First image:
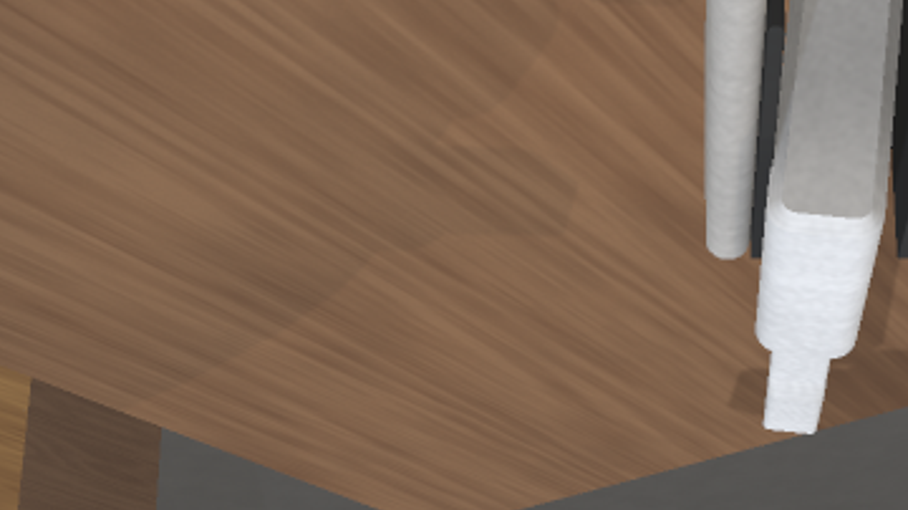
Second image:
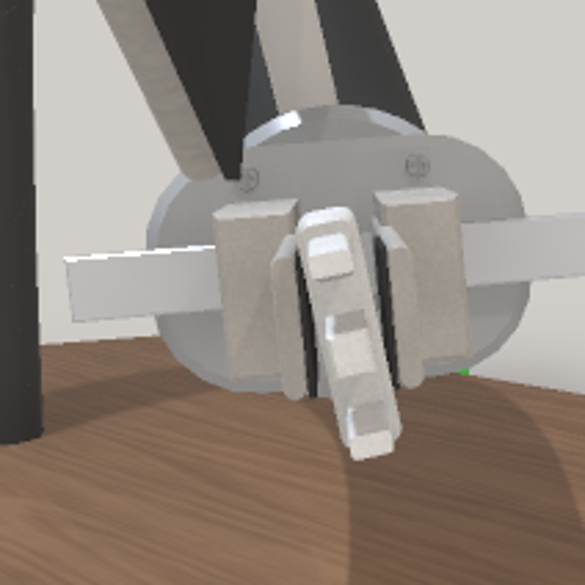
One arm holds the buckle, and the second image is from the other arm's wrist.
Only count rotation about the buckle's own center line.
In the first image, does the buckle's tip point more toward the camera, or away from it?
Away
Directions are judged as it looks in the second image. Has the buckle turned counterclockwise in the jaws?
Yes
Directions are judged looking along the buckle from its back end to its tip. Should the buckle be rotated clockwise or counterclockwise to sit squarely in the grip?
Counterclockwise
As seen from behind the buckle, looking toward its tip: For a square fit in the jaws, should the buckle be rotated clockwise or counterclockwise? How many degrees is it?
Counterclockwise, 7 degrees
